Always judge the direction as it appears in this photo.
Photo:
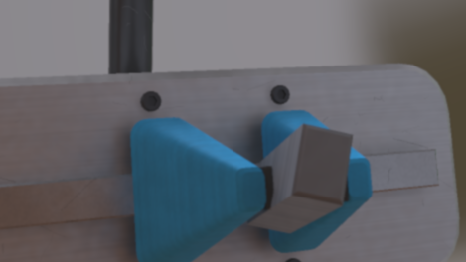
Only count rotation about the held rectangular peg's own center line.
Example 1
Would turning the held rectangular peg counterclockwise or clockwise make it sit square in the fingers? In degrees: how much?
18.1° counterclockwise

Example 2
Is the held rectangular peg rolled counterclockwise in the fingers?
no

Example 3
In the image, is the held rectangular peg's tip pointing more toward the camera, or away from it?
toward
